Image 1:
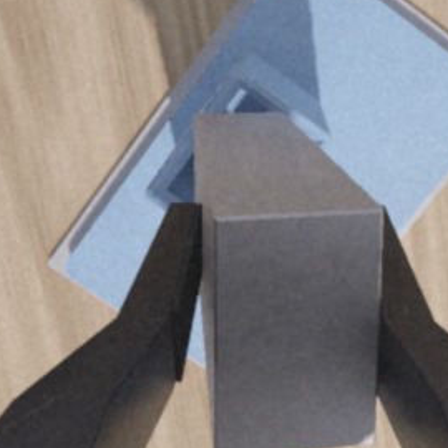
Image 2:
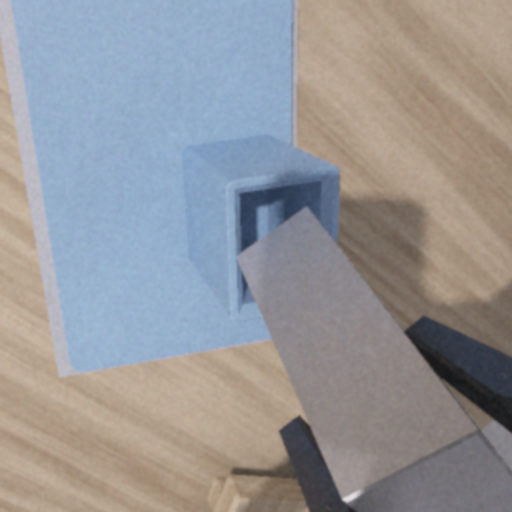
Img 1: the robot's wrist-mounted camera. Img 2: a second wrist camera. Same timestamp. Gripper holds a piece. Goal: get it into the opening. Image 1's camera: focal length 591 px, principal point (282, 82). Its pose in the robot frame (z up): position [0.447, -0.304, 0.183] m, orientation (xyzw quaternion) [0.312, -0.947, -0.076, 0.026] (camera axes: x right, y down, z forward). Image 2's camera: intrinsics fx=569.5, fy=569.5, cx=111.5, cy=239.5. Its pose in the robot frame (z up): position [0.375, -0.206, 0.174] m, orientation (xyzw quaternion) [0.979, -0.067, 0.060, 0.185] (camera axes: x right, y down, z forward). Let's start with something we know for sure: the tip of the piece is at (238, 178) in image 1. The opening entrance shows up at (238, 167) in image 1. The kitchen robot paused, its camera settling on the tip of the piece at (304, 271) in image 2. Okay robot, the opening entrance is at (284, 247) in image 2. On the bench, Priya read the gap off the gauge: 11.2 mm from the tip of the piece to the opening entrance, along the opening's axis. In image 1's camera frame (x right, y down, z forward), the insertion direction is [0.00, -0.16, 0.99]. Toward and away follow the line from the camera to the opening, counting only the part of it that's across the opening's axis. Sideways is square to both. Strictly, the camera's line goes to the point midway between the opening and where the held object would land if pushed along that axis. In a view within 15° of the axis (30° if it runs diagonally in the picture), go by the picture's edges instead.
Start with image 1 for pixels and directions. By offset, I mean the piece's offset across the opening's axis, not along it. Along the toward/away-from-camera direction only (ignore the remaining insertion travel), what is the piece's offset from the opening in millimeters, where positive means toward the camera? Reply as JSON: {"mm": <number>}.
{"mm": 1.3}
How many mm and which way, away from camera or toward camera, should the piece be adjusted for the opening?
1.3 mm away from the camera.
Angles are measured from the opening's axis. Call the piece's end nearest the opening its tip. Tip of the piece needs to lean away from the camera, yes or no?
No
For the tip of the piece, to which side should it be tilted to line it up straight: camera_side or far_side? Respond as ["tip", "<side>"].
["tip", "camera_side"]
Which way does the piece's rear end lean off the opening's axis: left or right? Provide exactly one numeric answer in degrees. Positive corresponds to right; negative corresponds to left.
+9
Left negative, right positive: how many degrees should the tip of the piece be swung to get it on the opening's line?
9°
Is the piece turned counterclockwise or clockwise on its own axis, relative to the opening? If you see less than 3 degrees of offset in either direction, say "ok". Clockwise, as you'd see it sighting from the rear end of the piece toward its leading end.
counterclockwise
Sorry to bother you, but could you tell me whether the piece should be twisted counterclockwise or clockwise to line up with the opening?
Clockwise
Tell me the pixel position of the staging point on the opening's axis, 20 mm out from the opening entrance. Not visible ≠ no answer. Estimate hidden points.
(230, 197)
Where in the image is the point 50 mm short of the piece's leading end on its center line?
(279, 284)
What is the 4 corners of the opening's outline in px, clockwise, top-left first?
(240, 89), (312, 142), (235, 242), (164, 192)
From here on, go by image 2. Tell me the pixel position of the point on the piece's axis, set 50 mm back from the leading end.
(410, 444)
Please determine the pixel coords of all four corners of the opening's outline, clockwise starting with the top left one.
(242, 195), (325, 182), (322, 295), (245, 308)
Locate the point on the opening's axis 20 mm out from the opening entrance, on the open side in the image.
(323, 281)
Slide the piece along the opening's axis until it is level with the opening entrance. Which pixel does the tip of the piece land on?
(283, 253)
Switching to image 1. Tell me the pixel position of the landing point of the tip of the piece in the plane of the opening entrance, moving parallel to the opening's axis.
(242, 162)
